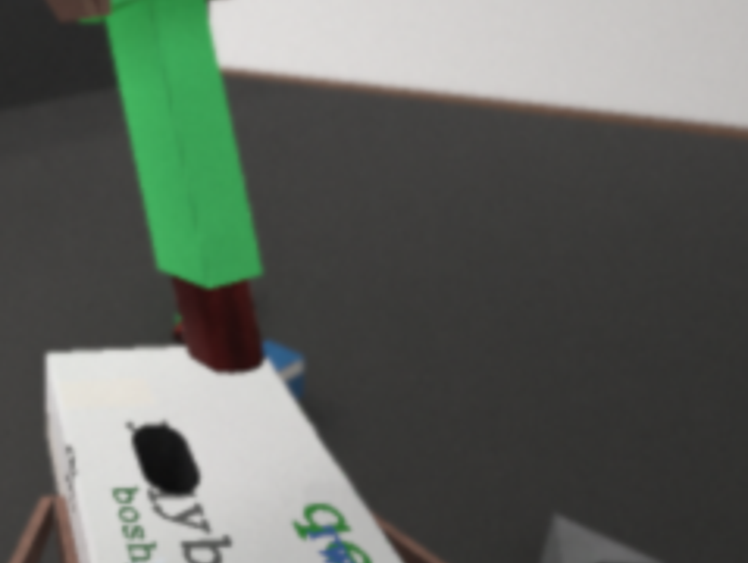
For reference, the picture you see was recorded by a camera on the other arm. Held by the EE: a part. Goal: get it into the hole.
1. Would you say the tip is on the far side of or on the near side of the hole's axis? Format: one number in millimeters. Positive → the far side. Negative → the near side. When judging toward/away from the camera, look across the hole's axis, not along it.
4.0
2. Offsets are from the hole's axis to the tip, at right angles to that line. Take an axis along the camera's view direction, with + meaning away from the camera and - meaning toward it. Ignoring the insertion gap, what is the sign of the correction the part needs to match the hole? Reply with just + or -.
-
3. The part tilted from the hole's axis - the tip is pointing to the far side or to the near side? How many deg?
14.4° to the near side
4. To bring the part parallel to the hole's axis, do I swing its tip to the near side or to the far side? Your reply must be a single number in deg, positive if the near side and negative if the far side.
-14.4
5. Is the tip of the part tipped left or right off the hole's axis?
Right
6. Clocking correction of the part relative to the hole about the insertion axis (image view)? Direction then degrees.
CW 11.0 deg
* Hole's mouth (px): (164, 457)
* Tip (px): (225, 358)
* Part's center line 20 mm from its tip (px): (192, 201)
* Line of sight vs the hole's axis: 47.5°
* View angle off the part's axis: 69.3°
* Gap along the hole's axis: 13.6 mm
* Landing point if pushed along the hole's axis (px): (218, 445)
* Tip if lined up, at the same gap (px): (169, 368)
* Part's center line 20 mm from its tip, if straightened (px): (236, 213)
